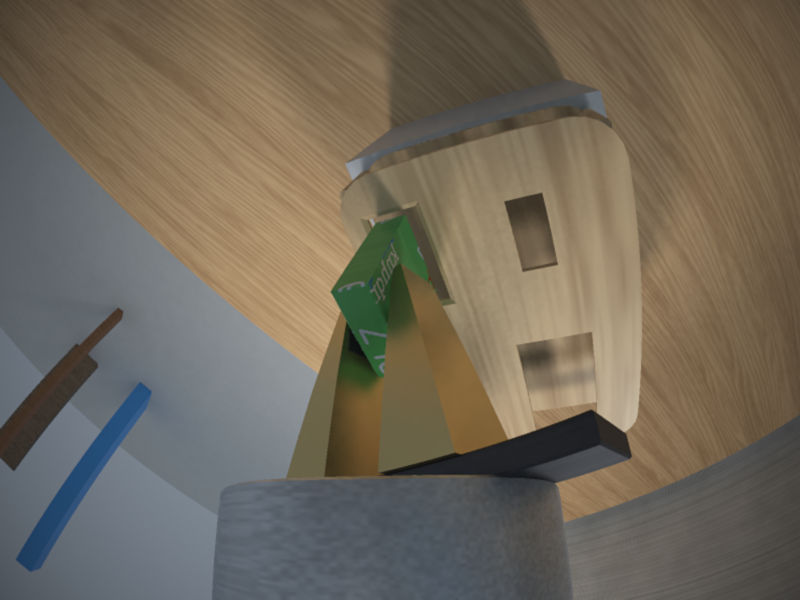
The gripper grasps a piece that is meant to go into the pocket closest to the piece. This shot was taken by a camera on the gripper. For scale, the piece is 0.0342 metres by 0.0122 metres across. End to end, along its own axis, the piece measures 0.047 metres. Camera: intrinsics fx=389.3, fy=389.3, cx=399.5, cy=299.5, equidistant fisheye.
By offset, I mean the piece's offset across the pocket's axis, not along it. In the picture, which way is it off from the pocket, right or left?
left
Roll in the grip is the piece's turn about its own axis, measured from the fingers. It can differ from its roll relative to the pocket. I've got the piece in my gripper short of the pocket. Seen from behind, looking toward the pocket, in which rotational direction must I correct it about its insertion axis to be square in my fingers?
Counter-clockwise
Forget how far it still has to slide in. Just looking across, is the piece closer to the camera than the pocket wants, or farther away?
closer
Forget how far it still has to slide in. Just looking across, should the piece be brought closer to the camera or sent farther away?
farther away
